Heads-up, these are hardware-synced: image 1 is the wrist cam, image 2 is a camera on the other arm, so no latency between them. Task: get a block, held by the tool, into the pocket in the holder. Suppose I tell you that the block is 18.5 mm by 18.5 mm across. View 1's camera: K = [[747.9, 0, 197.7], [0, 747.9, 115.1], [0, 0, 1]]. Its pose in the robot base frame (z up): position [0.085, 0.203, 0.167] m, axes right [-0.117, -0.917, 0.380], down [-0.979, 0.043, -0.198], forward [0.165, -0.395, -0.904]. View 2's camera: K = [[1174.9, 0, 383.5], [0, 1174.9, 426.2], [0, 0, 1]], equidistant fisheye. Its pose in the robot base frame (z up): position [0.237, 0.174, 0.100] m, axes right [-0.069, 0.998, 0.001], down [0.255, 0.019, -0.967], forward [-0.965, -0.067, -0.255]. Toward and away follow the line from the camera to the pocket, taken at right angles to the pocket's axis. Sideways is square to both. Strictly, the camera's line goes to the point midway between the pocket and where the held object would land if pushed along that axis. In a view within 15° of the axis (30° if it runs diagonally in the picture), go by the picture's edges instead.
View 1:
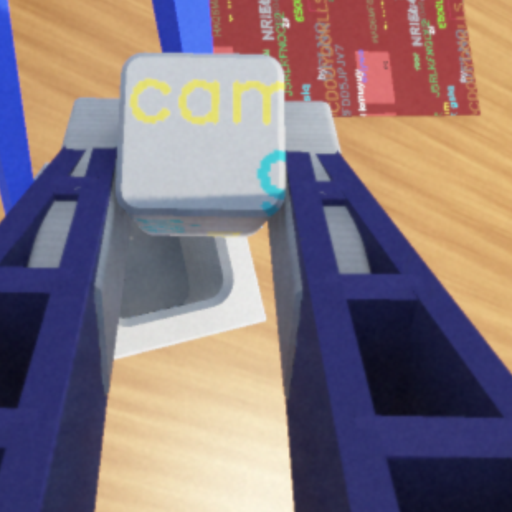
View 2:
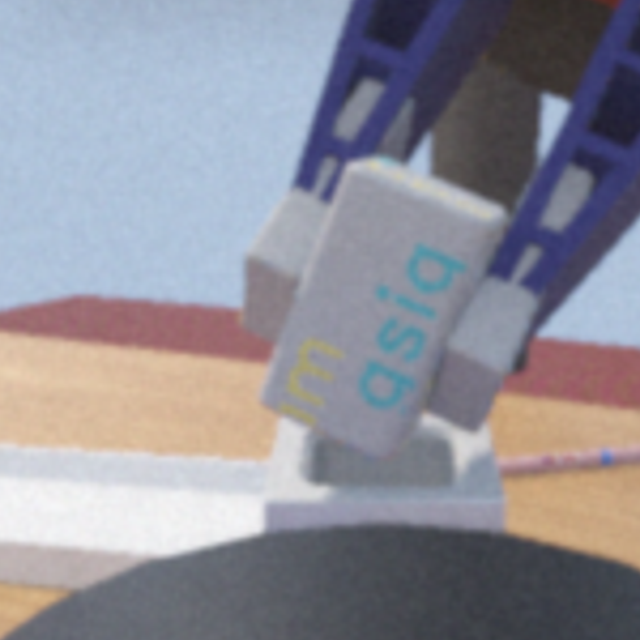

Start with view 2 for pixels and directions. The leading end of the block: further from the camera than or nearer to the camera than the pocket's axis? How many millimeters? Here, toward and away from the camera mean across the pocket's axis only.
8.1 mm nearer

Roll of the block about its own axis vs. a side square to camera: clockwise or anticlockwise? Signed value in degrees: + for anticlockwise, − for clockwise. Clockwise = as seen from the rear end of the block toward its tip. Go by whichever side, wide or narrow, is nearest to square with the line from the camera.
-8

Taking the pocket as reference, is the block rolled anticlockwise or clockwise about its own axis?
Clockwise

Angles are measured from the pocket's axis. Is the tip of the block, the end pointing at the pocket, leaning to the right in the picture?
No

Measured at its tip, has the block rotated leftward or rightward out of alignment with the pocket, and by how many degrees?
Leftward, 22°
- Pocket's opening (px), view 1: (159, 243)
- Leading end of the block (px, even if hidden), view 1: (200, 174)
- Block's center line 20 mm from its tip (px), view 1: (200, 150)
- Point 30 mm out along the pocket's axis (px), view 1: (237, 206)
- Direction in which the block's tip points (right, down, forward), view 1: [0.00, 0.23, 0.97]
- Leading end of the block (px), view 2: (338, 416)
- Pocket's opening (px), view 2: (384, 454)
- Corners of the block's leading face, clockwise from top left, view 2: (257, 404), (297, 374), (412, 427), (384, 464)
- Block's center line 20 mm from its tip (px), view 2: (398, 272)
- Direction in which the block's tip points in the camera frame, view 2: [-0.37, 0.87, 0.32]
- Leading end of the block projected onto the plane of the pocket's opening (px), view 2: (339, 478)
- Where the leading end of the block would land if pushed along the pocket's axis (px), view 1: (181, 186)

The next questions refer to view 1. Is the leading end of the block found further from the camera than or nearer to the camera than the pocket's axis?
Further

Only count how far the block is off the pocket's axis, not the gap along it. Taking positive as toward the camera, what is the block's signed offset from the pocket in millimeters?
-7.9 mm
